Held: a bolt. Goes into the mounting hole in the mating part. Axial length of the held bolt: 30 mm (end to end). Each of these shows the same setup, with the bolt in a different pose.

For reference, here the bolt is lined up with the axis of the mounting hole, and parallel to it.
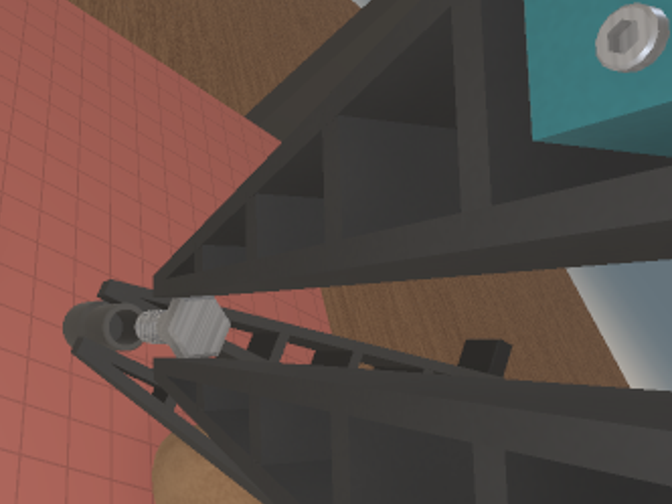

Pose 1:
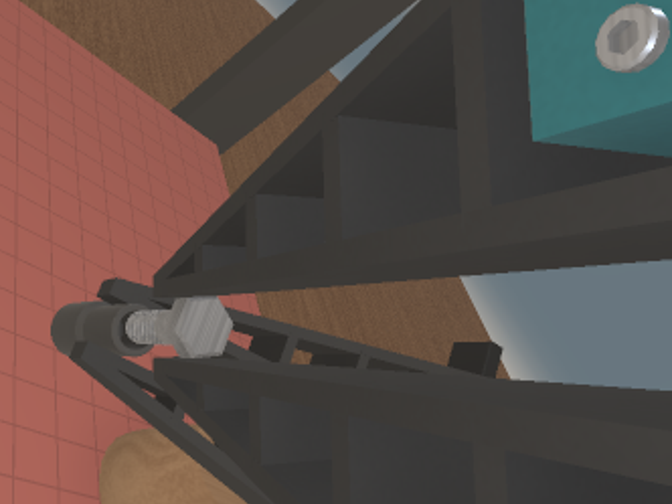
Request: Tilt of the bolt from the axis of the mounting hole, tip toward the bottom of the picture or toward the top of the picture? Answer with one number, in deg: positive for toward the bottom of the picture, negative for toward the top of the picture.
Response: 0
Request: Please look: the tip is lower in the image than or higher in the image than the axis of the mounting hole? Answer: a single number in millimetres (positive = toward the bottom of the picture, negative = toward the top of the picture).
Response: -1
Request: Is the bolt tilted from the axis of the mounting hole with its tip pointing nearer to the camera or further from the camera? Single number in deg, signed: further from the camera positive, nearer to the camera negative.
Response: 0
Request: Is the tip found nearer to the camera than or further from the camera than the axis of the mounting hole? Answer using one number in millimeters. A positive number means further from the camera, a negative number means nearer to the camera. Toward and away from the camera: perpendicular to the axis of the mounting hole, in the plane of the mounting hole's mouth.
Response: 0
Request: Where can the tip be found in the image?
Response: (139, 327)
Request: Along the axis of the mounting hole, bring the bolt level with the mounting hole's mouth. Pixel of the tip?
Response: (136, 327)
